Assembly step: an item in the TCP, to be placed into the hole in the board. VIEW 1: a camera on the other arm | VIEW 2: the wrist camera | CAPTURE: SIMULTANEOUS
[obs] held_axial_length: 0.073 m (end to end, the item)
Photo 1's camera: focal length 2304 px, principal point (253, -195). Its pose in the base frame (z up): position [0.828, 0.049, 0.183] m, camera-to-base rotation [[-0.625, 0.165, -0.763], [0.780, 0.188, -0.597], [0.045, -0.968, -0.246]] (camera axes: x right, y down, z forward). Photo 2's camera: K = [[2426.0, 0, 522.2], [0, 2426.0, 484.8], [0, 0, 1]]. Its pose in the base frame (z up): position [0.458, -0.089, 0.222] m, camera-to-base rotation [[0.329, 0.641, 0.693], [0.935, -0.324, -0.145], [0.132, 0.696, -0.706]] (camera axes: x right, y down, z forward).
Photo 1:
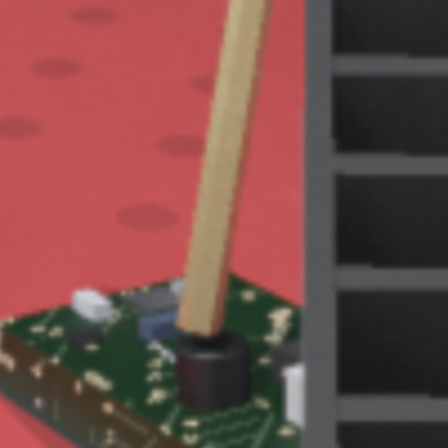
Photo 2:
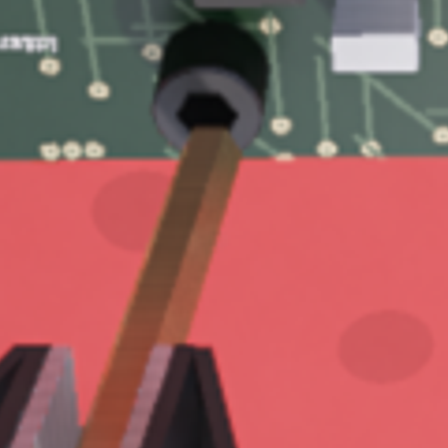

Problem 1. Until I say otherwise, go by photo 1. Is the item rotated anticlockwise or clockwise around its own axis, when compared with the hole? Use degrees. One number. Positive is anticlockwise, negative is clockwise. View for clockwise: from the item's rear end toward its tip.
0

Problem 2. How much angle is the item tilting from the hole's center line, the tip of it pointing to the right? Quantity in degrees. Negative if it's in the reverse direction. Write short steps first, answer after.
Tip at (197, 330)
30 mm back along its center line: (231, 125)
If it were straight, that would be at (190, 128)
The difference has a component of 41.3 px to the right
At about 6.98 px/mm, that's 41.3 / 6.98 = 5.9 mm
Its rear end leans asin(5.9 / 30) = 11° that way, so its tip points to the left
Final answer: -11

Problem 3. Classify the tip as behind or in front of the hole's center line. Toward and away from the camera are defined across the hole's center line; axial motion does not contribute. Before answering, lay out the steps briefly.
Photo 1: tip at (197, 330), hole at (212, 341)
Photo 2: tip at (212, 152), hole at (207, 115)
Let g be the gap along the axis, d the offset away from photo 1's camera, and s the offset to the right in photo 1
s ≈ -2.1 mm
In photo 1 it looks 1.6 mm out along the axis: 0.94 g + 0.35 d = 1.6
In photo 2 it looks 1.1 mm across the axis (right is positive): -0.95 d + 0.3 s = 1.1
Solving: g = 2.4 mm, d = -1.8 mm
Final answer: in front

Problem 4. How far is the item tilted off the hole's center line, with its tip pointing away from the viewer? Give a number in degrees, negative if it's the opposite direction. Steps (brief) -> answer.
If it were straight, the item would be seen about 70° from end-on
It's seen about 78° from end-on
Its rear end leans 78 - 70 = 8° away from the viewer, so its tip points toward the viewer
Final answer: -8

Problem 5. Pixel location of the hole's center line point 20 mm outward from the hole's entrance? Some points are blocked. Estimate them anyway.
(207, 208)

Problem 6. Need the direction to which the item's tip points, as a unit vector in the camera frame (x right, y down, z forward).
[-0.16, 0.99, -0.01]

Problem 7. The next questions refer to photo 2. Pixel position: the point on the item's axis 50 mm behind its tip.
(131, 399)

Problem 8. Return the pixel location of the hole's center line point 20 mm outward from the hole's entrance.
(185, 244)

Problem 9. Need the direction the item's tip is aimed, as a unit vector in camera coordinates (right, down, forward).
[0.02, -0.51, 0.86]

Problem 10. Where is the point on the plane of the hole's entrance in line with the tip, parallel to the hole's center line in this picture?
(214, 137)

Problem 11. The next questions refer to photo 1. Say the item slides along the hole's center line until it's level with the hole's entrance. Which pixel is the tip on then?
(198, 346)
